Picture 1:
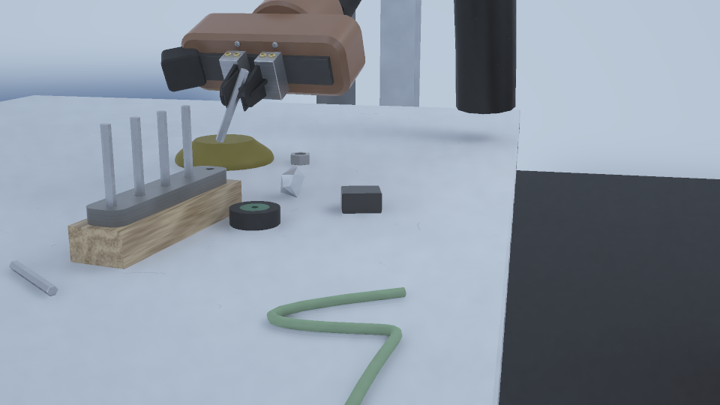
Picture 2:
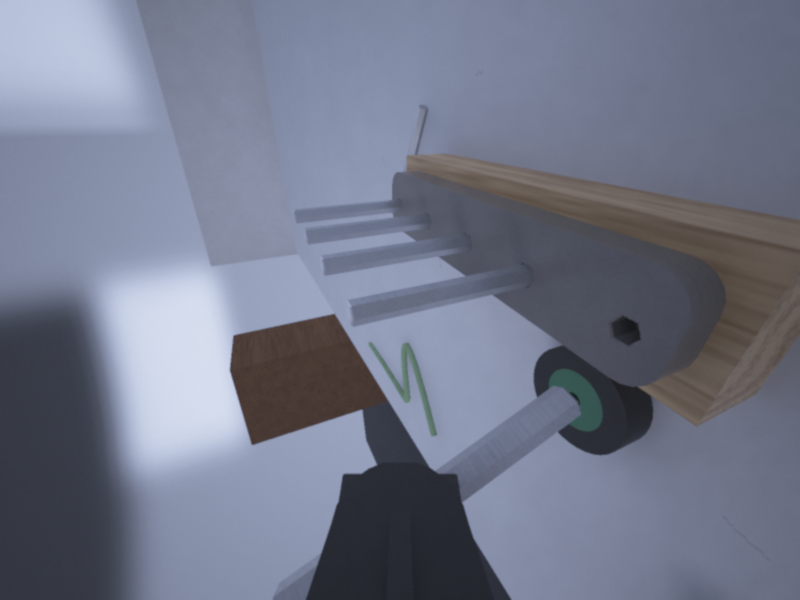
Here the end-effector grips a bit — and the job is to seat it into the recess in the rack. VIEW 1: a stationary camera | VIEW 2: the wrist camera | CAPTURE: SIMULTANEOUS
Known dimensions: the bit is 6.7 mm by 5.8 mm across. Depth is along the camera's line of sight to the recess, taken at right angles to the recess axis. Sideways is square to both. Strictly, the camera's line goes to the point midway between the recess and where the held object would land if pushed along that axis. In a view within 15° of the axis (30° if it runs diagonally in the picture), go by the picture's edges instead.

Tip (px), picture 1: (219, 141)
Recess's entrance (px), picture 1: (210, 168)
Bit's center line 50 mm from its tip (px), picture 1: (239, 84)
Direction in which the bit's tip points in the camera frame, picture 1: [-0.38, 0.86, 0.34]
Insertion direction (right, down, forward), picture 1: [0.00, 0.97, 0.24]
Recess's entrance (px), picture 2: (624, 331)
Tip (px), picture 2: (568, 398)
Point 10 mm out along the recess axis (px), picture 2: (592, 342)
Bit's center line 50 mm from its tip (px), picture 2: (344, 561)
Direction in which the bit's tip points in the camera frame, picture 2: [0.84, -0.53, 0.13]
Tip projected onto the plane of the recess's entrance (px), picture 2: (642, 368)
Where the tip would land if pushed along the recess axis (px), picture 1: (220, 167)

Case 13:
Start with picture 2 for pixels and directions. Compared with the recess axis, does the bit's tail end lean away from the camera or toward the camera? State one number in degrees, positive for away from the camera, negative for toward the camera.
19

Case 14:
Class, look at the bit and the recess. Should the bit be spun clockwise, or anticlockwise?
anticlockwise

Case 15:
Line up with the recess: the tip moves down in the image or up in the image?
Up

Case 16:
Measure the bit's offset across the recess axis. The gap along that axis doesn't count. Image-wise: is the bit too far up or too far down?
Too far down
